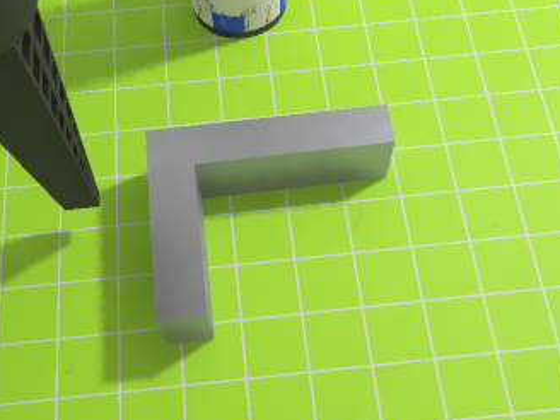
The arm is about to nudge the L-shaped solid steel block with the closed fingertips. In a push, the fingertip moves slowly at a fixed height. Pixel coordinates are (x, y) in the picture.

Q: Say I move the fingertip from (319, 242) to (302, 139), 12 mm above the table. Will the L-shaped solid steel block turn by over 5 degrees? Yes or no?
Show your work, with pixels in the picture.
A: In the picture, it goes mostly up.
The center of mass is at (236, 192).
The push's line passes right of the center of mass.
Pushing up, right of the center of mass, turns it counterclockwise.
Answer: Yes
